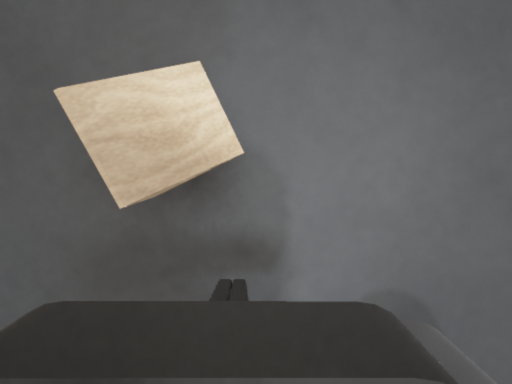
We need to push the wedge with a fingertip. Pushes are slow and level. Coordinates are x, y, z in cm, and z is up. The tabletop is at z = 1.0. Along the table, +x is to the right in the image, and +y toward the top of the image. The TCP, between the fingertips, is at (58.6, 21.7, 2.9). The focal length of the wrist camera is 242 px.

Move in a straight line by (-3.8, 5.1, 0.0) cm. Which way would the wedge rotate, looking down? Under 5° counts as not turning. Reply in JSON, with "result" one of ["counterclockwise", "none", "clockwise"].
{"result": "clockwise"}
